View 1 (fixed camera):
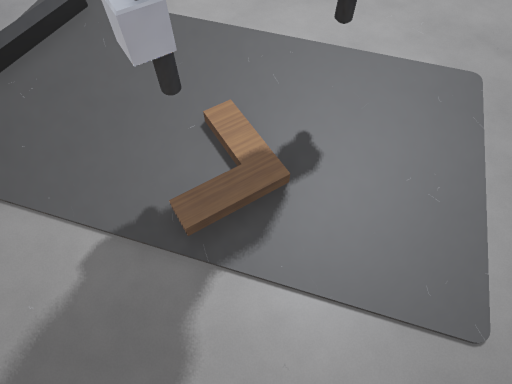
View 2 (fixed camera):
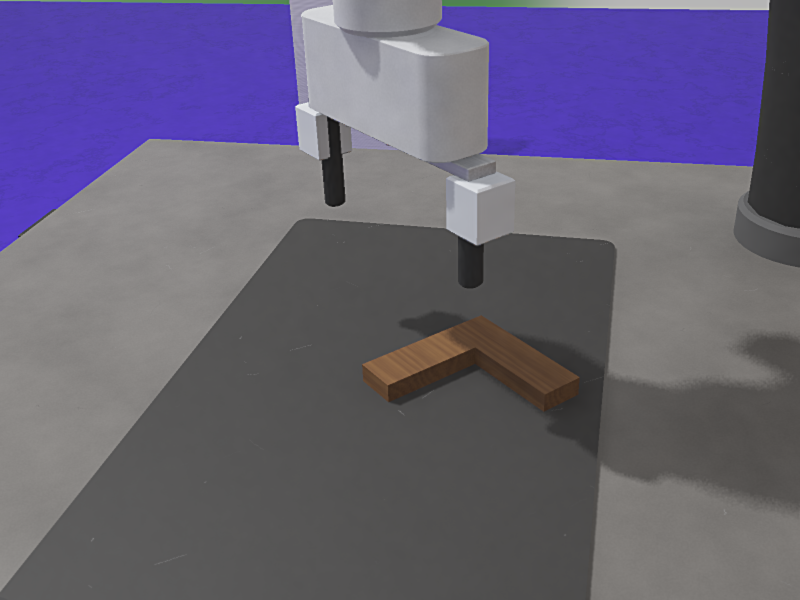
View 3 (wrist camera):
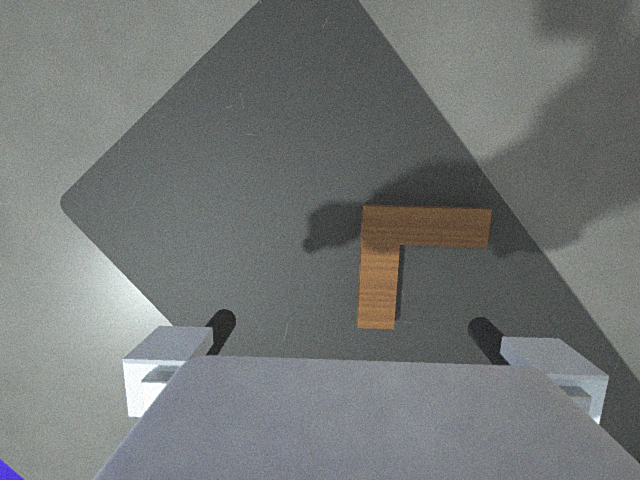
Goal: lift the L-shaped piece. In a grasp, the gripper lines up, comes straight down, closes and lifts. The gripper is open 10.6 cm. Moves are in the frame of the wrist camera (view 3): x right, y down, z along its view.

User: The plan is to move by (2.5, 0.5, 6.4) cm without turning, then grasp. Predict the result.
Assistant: It's held firmly, and lifts cleanly.
